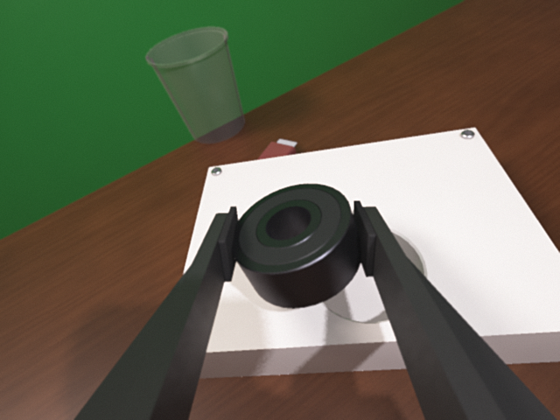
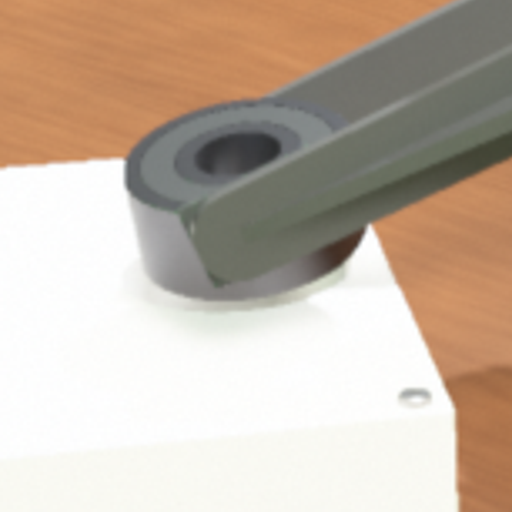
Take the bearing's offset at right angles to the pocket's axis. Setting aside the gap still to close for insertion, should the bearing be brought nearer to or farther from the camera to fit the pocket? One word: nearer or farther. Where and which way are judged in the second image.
farther

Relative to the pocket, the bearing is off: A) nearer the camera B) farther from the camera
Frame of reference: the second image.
A

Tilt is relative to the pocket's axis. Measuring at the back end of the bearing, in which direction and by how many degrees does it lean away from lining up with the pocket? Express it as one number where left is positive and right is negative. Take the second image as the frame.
+7.0°

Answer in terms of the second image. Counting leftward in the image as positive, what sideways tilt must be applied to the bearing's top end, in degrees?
-7.0°

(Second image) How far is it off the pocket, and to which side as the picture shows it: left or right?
3.9 mm to the right

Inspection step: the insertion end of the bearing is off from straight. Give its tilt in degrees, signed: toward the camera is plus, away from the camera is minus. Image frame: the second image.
-9.4°
